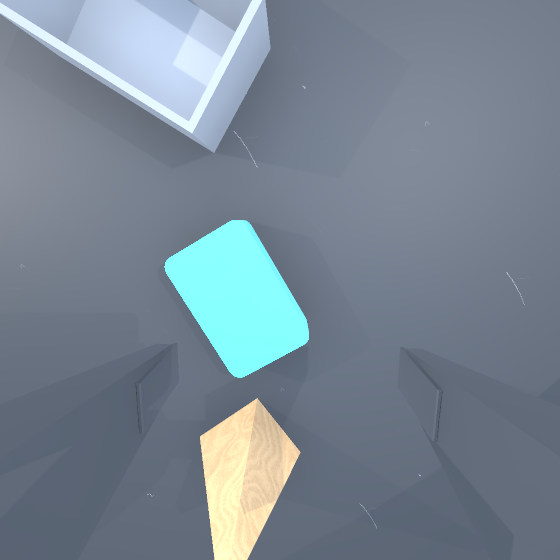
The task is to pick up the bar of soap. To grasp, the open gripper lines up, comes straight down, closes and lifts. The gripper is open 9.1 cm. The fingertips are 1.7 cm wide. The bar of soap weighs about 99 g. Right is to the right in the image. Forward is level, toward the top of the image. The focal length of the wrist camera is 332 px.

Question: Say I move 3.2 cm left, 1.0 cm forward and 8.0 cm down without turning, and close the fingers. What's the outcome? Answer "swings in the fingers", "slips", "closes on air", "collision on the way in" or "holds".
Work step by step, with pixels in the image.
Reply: Open fingertips: (169, 295) and (309, 297)
Their height above the table: 1.2 cm
Way in: clear.
The fingers overlap it by 1.4 cm from their tips.
Width at the pads: 7.4 cm
Once gripped, the pads press on it about 20° from head-on.
Weight: about 99 g
Center of mass: (240, 297), 0.1 cm horizontally from the middle of where it's gripped
The pads can hold that.
Answer: holds
